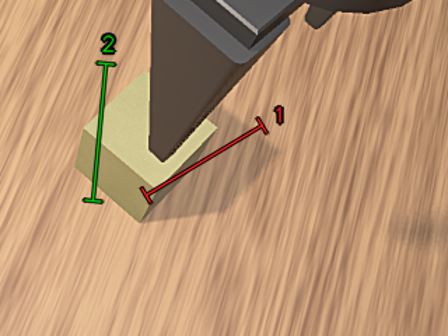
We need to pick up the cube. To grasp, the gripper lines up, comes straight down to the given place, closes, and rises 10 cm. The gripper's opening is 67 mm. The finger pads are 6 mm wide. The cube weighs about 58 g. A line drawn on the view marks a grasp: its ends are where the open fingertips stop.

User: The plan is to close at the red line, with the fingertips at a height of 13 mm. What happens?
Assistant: A finger hits the cube on the way in.
